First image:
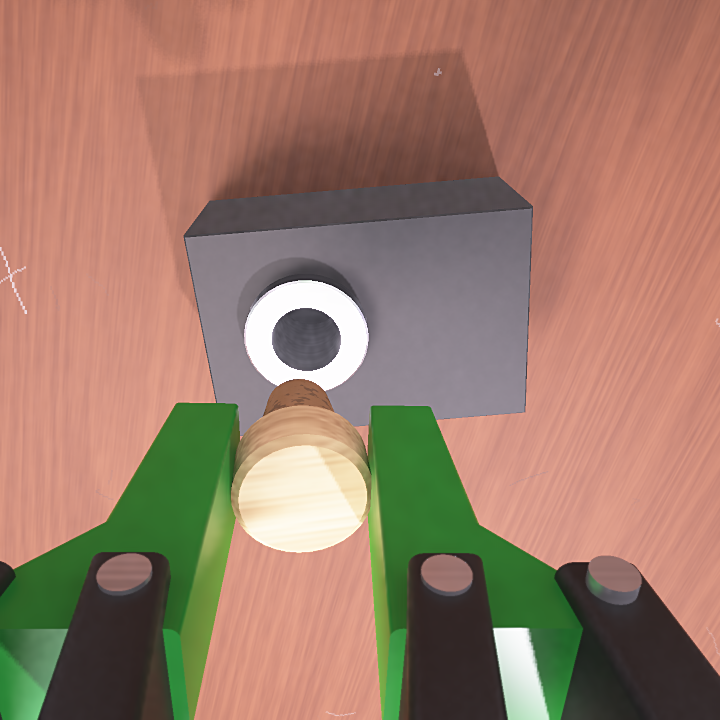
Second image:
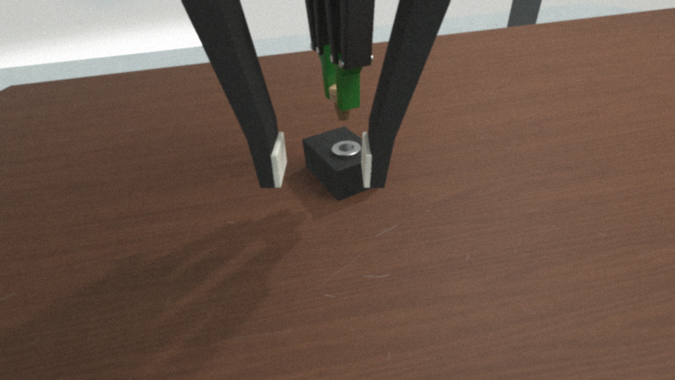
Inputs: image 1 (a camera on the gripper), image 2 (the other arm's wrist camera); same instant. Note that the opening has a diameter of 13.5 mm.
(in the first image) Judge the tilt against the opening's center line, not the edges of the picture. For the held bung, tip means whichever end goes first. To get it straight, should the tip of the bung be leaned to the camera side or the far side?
Lean it 2° to the camera side.
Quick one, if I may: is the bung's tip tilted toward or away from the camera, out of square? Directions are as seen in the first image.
Away
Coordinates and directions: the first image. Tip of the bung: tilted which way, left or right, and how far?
4° to the left
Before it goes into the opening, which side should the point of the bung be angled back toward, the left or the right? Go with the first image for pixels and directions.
It should be angled back toward the right.
